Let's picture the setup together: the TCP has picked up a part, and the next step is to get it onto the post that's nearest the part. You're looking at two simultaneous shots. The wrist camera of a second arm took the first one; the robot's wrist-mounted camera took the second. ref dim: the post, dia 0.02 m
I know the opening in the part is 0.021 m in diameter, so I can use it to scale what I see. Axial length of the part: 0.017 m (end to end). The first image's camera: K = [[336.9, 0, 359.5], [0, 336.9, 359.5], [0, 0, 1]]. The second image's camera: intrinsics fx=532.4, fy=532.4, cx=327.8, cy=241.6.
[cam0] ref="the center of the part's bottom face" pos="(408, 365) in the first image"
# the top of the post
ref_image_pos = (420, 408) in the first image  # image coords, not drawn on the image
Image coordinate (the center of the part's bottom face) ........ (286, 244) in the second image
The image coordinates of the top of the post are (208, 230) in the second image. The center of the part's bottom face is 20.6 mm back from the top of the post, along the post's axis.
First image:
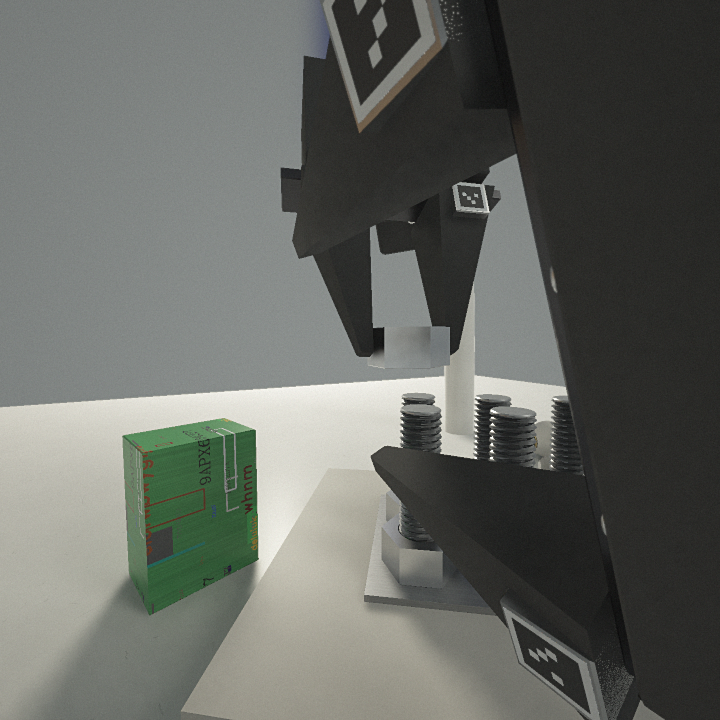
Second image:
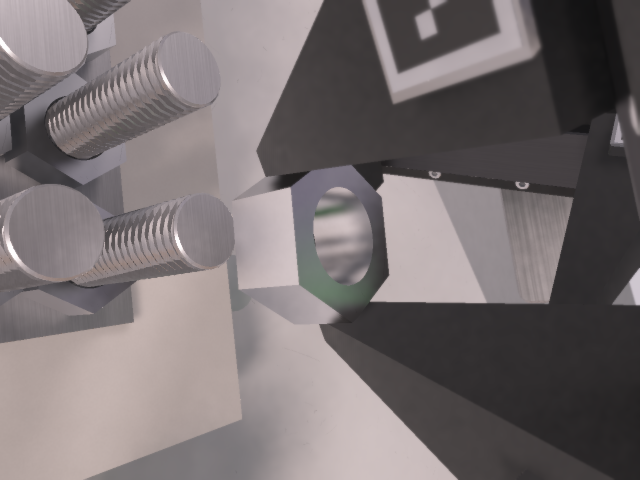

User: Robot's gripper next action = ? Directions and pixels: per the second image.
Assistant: Move the part 6.7 mm toward the top of the picture and 4.9 mm toward the viewer. Then push it straight on.
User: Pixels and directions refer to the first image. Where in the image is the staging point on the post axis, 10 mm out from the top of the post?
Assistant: (421, 387)
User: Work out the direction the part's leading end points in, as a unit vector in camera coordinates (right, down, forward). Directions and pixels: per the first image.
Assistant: [0.01, 1.00, 0.07]
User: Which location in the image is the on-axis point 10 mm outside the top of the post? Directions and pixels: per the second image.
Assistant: (234, 224)
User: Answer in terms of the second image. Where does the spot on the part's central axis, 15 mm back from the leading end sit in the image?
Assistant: (337, 237)
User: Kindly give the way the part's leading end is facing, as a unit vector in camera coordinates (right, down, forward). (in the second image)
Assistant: [-0.78, 0.11, 0.62]
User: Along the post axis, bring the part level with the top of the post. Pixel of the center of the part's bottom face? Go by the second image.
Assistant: (227, 253)
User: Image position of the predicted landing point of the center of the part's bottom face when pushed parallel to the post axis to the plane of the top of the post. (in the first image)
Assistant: (407, 410)
